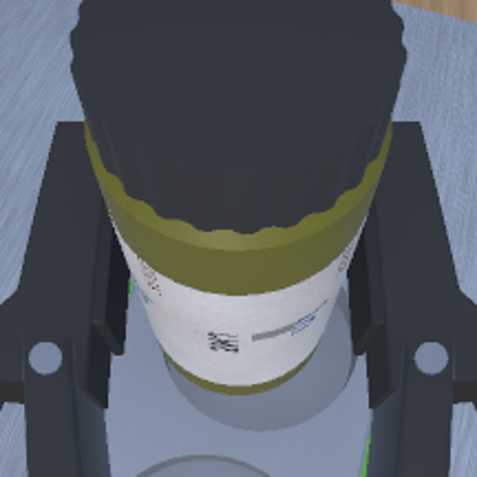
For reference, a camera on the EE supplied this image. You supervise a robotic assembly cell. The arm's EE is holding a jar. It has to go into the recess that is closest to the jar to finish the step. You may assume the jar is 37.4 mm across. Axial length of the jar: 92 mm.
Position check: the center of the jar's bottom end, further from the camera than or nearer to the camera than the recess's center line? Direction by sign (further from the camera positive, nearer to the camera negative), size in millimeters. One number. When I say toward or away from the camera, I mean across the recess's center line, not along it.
0.8

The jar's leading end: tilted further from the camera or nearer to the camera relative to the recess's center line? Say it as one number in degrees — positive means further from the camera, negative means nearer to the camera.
-0.2
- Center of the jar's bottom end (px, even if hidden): [238, 315]
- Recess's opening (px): [261, 334]
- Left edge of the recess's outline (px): [162, 328]
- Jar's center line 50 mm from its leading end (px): [238, 213]
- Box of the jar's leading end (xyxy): [164, 248, 313, 387]
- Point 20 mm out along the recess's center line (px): [263, 307]
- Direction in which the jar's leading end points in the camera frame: [0.00, 0.59, 0.81]
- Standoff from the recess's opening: 11.0 mm
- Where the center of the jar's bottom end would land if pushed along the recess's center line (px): [238, 330]
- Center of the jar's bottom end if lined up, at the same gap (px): [262, 320]
